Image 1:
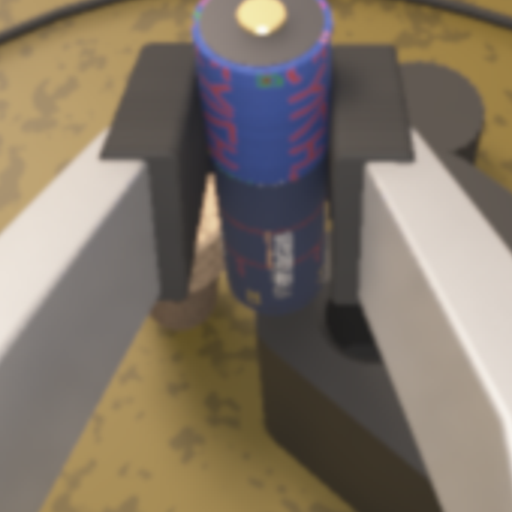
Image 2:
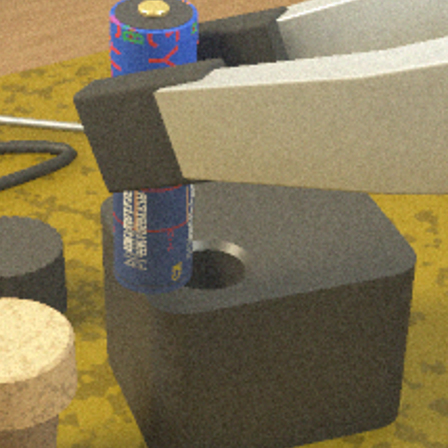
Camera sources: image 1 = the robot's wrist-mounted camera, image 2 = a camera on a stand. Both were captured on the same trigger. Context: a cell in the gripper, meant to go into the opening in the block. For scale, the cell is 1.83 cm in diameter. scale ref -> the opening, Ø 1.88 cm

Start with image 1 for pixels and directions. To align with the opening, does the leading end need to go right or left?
Right
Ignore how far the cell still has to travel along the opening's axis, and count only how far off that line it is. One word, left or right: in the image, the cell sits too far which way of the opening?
left
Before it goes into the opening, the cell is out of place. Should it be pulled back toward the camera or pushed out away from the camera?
Pulled back
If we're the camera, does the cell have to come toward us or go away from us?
toward us
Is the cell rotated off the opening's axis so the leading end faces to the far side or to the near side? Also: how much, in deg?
Far side, 1°
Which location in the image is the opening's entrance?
(374, 311)
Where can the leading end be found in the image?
(275, 271)
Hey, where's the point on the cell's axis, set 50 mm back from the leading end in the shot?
(265, 94)
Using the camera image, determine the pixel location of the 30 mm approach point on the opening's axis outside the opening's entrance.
(385, 220)
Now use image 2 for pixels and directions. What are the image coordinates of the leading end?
(152, 273)
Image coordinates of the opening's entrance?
(207, 264)
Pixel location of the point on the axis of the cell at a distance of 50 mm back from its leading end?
(153, 78)
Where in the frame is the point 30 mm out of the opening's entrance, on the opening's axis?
(208, 155)
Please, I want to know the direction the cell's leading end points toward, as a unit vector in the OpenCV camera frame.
[-0.01, 0.76, 0.65]
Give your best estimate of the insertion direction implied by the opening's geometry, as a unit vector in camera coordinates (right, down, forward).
[0.01, 0.77, 0.64]
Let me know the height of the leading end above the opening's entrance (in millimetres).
6.6 mm
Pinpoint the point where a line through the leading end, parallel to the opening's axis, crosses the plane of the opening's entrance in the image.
(153, 296)
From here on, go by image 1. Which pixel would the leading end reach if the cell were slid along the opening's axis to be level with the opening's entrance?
(276, 290)
